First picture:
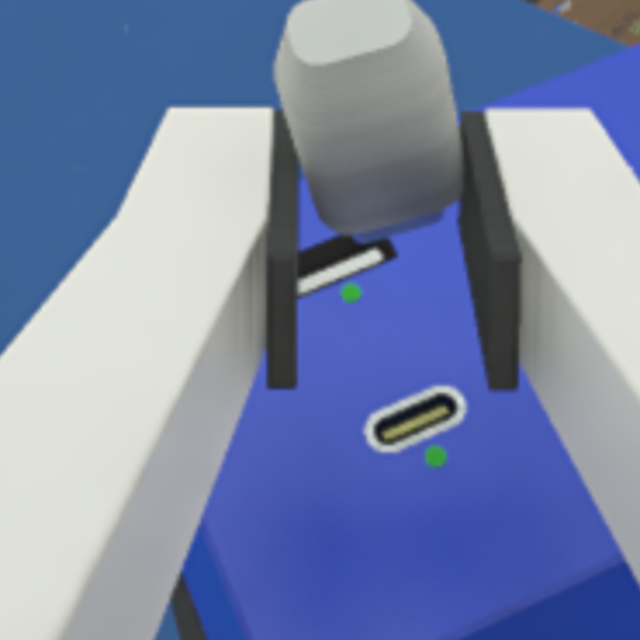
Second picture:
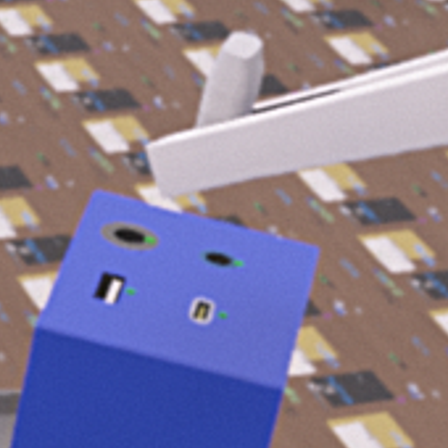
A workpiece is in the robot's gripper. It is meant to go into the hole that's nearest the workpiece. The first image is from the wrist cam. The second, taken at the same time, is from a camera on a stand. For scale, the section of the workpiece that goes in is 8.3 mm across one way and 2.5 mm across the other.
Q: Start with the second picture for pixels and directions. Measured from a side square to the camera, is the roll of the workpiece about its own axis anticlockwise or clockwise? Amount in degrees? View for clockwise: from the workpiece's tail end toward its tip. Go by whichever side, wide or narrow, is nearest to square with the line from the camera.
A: Unclear from this view: somewhere between 29.0° clockwise and 0.0°. A closer look or another angle would help.
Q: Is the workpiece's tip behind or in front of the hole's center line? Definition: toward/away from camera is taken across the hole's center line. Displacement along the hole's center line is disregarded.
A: behind
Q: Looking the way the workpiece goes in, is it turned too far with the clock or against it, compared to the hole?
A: With it
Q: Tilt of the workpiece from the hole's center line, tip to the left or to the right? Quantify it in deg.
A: 0.0°
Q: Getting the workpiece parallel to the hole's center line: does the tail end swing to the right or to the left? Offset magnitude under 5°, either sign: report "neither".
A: neither
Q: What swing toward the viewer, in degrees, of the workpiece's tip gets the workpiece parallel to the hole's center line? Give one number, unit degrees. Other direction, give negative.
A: 7.4
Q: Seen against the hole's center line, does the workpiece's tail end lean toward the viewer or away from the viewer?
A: toward
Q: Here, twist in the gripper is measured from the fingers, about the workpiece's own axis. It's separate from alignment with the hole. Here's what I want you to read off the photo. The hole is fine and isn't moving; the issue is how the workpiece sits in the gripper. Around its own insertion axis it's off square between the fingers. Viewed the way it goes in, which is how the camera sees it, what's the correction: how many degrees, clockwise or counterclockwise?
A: 12.9 degrees clockwise
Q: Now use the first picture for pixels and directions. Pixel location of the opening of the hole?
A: [415, 419]
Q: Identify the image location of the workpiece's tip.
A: [398, 222]
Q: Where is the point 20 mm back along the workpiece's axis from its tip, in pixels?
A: [367, 97]
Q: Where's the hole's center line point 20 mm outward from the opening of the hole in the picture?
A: [415, 314]
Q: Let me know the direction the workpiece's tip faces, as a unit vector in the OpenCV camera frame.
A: [0.17, 0.63, 0.76]
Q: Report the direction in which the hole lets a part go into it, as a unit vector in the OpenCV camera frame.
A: [0.05, 0.68, 0.73]
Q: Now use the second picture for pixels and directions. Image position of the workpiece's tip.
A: [211, 178]
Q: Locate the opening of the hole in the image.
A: [201, 311]
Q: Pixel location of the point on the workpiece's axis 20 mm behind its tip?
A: [231, 91]
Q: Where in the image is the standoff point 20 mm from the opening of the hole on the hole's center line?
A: [223, 222]
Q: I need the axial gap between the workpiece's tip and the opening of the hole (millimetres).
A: 28.4
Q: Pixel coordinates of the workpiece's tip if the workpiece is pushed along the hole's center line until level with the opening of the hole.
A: [181, 304]
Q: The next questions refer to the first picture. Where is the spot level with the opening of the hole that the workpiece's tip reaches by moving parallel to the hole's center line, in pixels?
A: [400, 379]
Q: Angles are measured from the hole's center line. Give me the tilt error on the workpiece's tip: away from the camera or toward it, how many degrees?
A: Away from the camera, 3.5°
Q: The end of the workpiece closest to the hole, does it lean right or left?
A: It leans right.
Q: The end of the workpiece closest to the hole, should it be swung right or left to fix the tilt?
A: It should be swung left.
